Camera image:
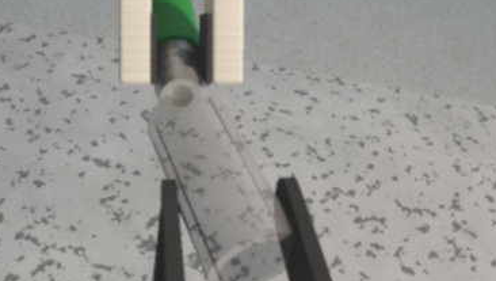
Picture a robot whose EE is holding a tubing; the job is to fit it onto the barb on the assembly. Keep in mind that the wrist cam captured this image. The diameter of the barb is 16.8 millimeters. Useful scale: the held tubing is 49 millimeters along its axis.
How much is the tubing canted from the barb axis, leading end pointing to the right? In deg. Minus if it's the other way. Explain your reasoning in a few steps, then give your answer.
Leading end at (185, 117)
30 mm back along its center line: (224, 199)
If it were straight, that would be at (194, 188)
The difference has a component of 28.9 px to the right
At about 4.19 px/mm, that's 28.9 / 4.19 = 6.9 mm
Its tail end leans asin(6.9 / 30) = 13° that way, so its leading end points to the left
So: -13
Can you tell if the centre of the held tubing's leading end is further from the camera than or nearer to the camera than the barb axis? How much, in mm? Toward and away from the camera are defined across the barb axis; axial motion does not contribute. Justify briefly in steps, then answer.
Leading end at (185, 117), barb at (180, 96)
Gap along the axis ≈ 27.1 mm
Pushed straight on, it lands at (179, 69)
Its miss has a component of 27.5 px nearer to the camera
Scale that way ≈ 2.72 px/mm
Offset = 27.5 / 2.72 = 10.1 mm
So: Nearer, 10.1 mm
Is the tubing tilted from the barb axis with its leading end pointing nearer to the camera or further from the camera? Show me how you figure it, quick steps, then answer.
Leading end at (185, 117)
30 mm back along its center line: (224, 199)
If it were straight, that would be at (194, 188)
The difference has a component of 19.4 px further from the camera
At about 3.13 px/mm, that's 19.4 / 3.13 = 6.2 mm
Its tail end leans asin(6.2 / 30) = 12° that way, so its leading end points nearer to the camera
So: Nearer
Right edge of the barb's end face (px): (200, 94)
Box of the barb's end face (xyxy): [160, 79, 200, 113]
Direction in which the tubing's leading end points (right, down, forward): [-0.26, -0.62, 0.74]
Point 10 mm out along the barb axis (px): (182, 113)
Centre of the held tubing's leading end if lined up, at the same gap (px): (187, 146)
